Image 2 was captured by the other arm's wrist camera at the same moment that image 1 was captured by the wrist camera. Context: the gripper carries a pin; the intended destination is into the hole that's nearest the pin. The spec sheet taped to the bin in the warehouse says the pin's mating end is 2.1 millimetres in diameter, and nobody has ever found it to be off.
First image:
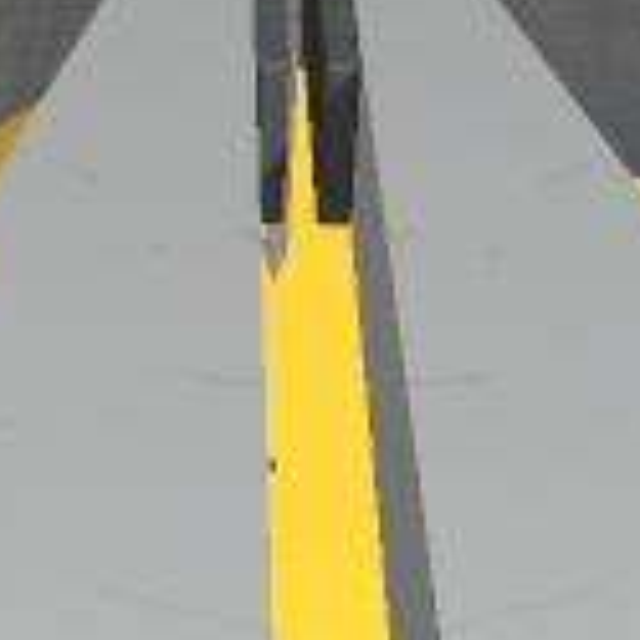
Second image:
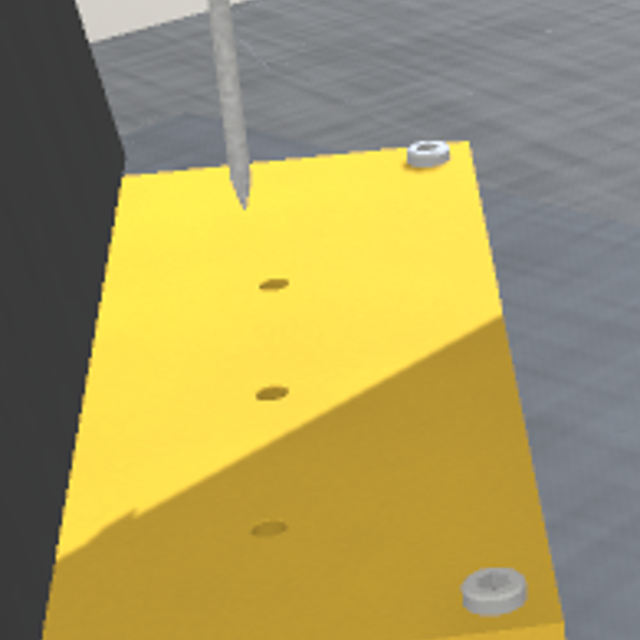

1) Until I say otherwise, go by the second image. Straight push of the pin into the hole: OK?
Yes. It's lined up and straight, so slide it straight in.
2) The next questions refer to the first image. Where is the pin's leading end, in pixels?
[273, 280]
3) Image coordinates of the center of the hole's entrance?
[256, 464]
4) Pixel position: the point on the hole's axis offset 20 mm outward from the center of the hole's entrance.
[265, 284]
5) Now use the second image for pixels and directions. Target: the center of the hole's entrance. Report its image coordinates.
[271, 393]
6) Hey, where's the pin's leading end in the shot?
[244, 209]
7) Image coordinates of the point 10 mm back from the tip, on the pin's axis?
[233, 116]
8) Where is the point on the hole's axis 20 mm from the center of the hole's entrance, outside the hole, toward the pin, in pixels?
[249, 214]
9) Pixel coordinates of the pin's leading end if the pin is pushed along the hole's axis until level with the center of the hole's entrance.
[267, 391]
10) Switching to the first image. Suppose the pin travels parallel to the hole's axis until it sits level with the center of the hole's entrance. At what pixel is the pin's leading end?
[263, 463]
